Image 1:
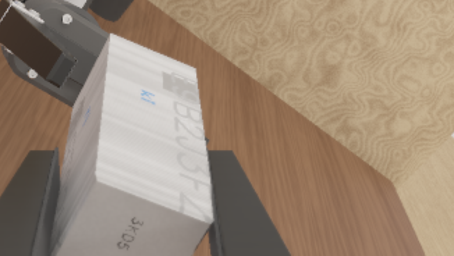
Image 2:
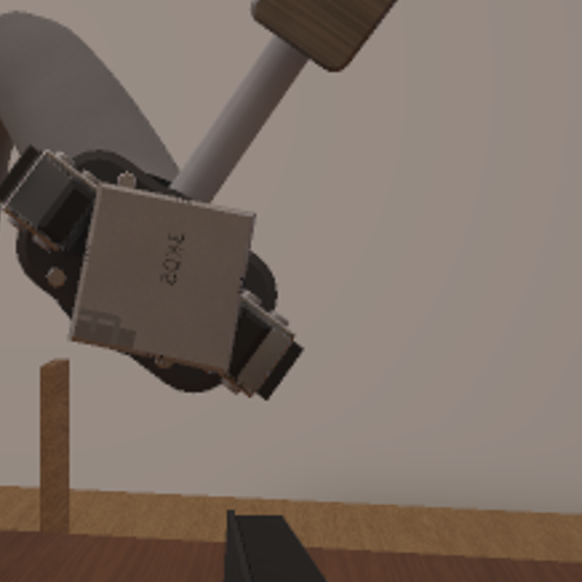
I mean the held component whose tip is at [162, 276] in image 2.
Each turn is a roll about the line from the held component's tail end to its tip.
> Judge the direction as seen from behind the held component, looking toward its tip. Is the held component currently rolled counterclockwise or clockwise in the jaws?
Clockwise

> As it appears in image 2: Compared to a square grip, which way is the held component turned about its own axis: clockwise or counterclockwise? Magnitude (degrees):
Counterclockwise, 25°
